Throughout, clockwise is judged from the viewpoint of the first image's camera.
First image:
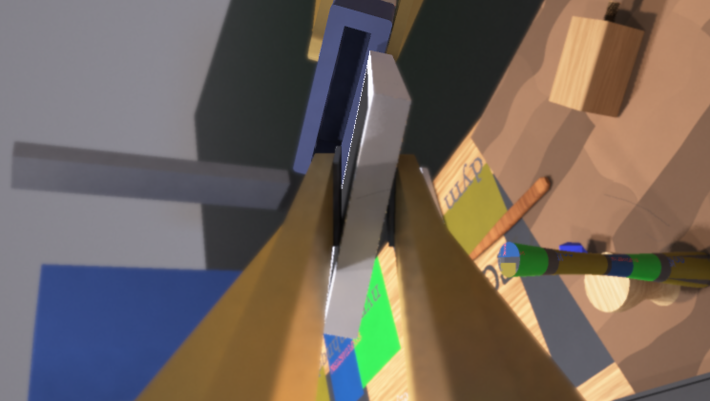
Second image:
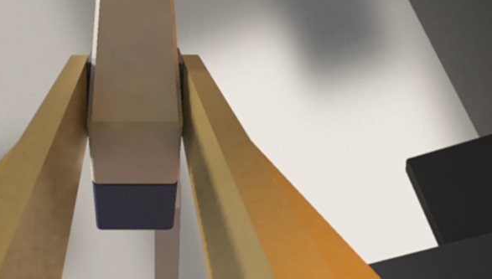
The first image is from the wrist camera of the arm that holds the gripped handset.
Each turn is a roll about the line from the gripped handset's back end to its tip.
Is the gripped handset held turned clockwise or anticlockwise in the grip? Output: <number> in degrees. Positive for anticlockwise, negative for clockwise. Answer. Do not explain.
-11

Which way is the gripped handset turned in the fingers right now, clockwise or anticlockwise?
Clockwise
